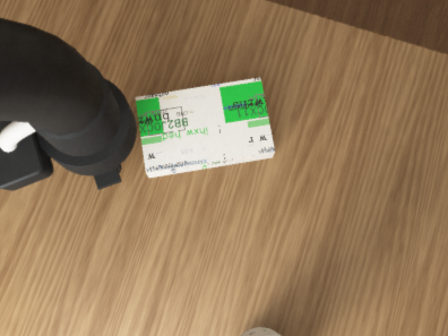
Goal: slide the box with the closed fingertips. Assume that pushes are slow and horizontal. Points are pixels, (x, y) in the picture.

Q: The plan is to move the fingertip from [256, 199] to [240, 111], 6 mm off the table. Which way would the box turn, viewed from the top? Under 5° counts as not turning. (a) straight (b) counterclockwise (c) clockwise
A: b
